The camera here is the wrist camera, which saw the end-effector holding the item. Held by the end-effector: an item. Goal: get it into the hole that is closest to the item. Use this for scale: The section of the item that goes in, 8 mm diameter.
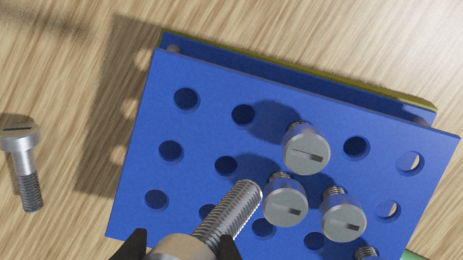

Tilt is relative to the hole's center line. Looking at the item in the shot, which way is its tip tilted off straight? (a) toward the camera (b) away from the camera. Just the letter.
b

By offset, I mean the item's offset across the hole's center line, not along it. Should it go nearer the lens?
No

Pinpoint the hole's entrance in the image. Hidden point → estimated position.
(243, 116)

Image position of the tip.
(248, 192)

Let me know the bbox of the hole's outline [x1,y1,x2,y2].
[231, 105, 255, 127]

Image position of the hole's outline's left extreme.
(231, 117)

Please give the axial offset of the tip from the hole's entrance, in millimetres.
50.4 mm

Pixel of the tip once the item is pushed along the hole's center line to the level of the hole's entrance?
(243, 113)
